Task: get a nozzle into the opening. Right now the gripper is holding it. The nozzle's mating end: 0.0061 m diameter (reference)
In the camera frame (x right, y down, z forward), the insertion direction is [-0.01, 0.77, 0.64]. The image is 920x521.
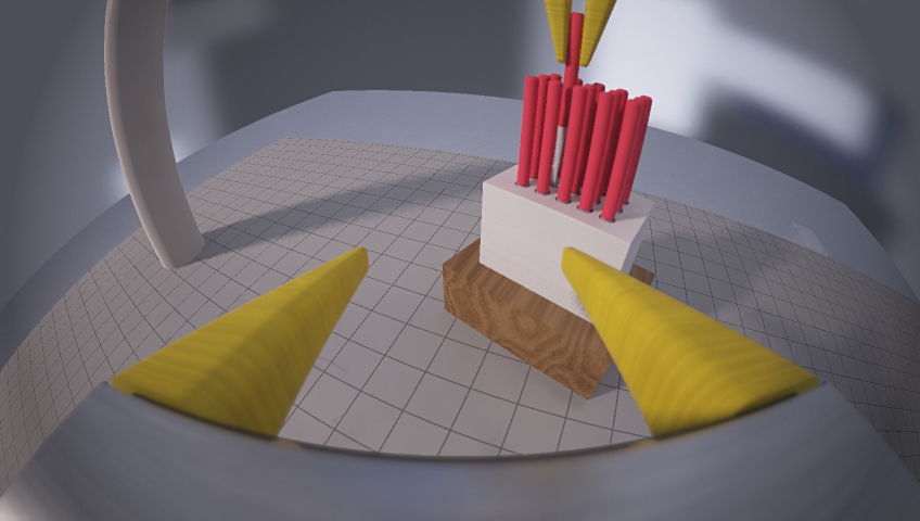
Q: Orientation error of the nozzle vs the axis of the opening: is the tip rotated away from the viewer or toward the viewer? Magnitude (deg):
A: 2° away

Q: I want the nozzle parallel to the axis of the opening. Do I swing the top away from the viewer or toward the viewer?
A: away
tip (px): (554, 182)
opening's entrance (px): (553, 184)
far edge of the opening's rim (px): (553, 181)
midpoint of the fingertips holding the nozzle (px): (572, 64)
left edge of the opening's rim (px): (545, 183)
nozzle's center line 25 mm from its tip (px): (562, 138)
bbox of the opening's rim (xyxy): [545, 180, 560, 187]
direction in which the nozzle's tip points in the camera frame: [-0.02, 0.75, 0.66]
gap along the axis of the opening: 1 mm
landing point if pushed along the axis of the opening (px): (554, 184)
